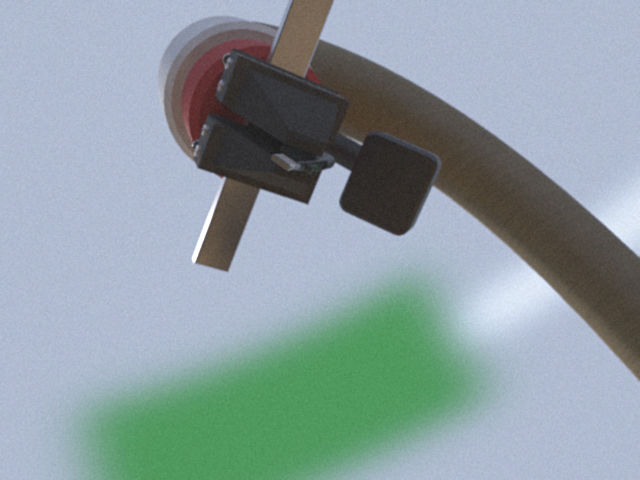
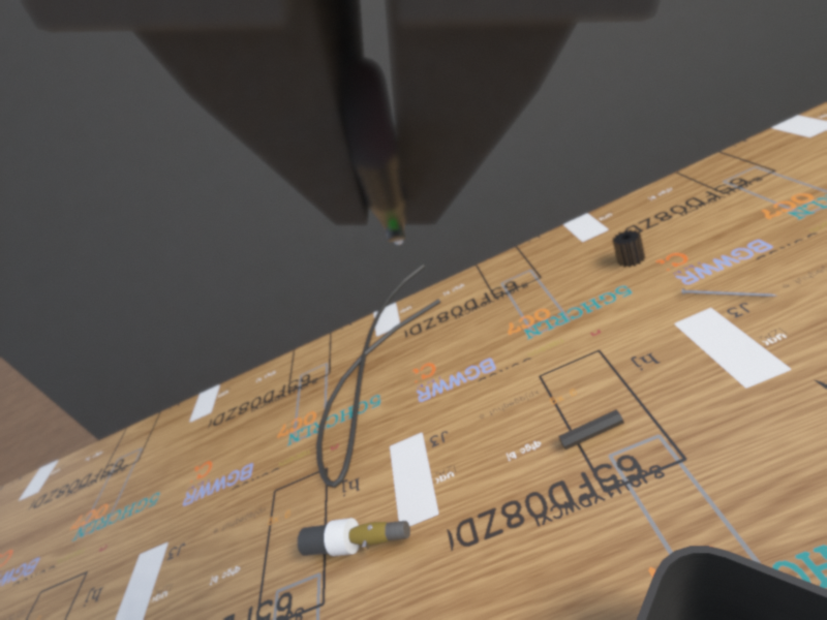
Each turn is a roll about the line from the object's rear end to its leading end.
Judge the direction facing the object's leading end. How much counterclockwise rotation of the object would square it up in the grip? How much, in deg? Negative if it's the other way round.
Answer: +10

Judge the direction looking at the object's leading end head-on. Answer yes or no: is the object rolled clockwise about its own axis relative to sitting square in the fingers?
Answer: yes

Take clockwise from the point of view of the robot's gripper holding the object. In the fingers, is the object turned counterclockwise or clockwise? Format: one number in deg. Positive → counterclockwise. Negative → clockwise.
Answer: +10
